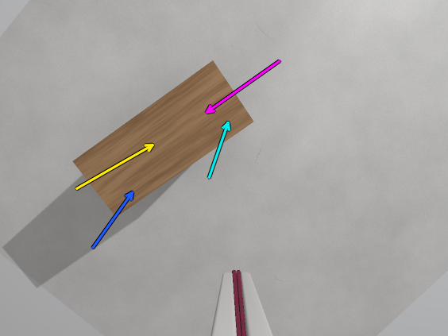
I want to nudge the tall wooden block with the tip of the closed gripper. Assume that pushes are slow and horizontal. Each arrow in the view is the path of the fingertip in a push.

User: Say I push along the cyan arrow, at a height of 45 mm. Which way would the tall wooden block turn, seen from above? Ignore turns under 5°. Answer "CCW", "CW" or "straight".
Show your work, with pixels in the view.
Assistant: The push goes from (209, 177) to (228, 122).
In the view, it goes mostly up.
The center of mass is at (171, 135).
The push's line passes right of the center of mass.
Pushing up, right of the center of mass, turns it counterclockwise.
Answer: CCW
